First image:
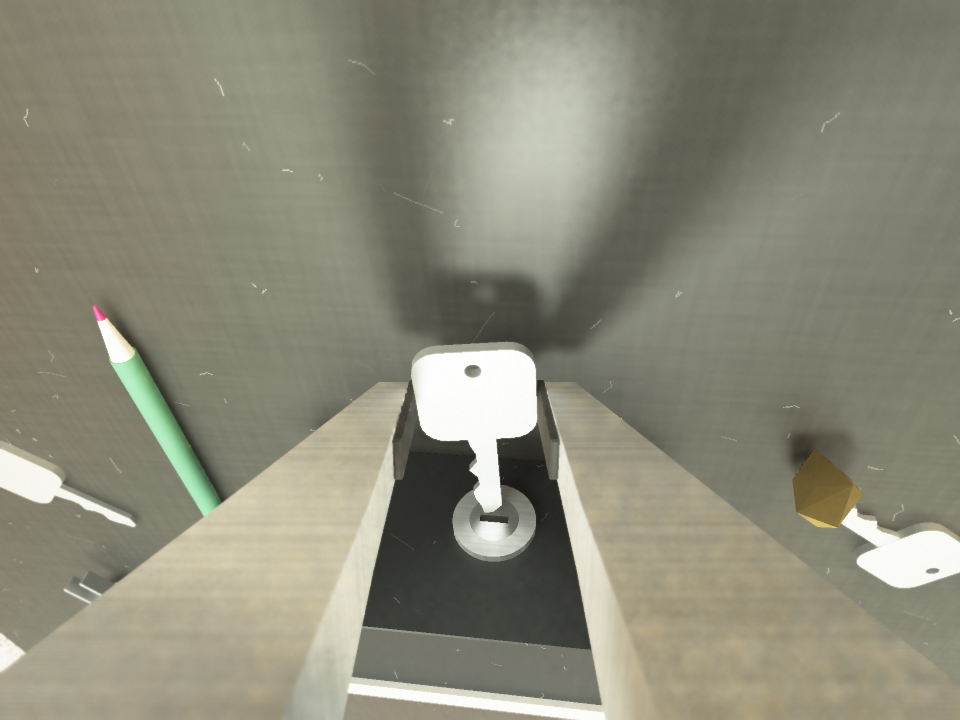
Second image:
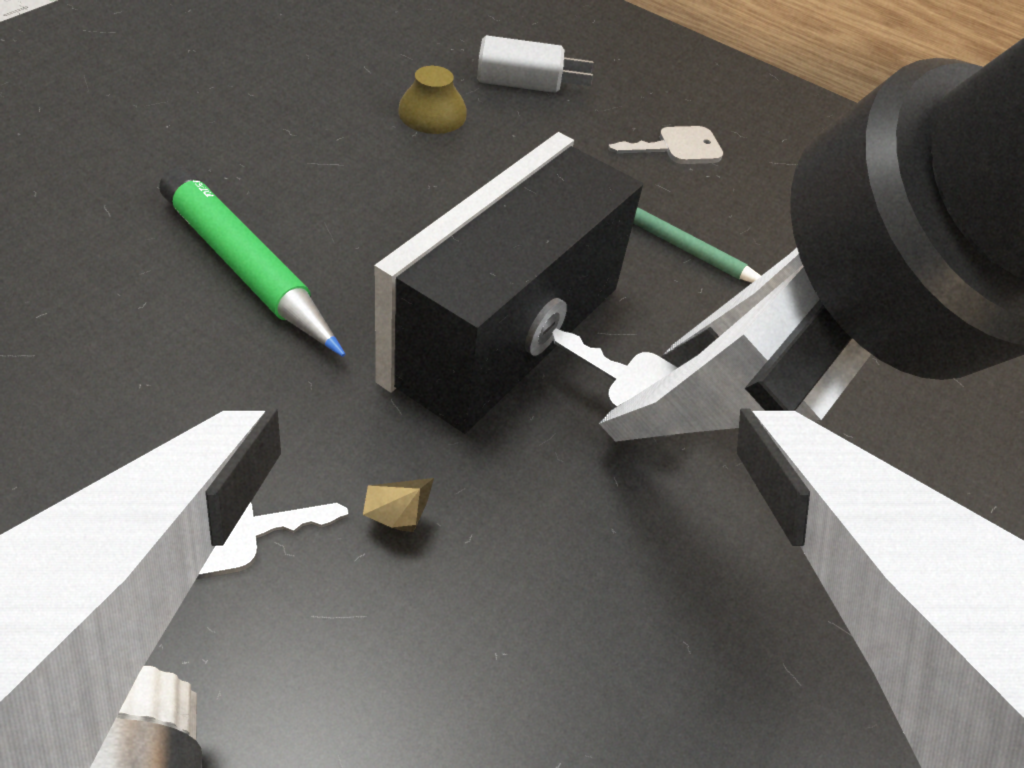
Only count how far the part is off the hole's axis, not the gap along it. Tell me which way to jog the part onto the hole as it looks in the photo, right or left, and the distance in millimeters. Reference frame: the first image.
Right, 1 millimeter
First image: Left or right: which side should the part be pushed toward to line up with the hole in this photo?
right
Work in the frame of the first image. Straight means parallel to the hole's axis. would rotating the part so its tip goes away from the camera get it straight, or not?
yes
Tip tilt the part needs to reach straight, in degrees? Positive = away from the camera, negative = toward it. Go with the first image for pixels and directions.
+3°
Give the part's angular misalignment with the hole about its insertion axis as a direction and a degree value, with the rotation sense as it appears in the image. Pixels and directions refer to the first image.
anticlockwise 7 deg
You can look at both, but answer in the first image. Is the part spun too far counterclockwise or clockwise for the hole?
Counterclockwise
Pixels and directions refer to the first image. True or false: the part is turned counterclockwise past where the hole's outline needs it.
True
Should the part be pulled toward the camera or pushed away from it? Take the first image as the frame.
pulled
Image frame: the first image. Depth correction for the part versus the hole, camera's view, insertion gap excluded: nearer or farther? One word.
nearer
